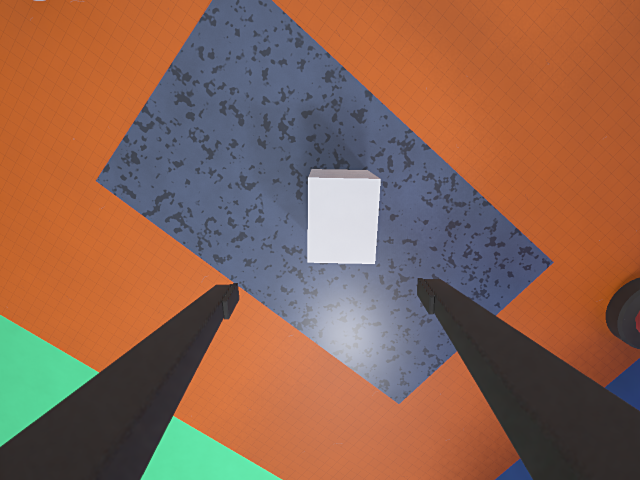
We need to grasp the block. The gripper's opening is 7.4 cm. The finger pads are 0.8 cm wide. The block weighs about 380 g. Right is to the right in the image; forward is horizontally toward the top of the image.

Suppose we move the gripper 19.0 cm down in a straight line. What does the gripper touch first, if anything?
The block
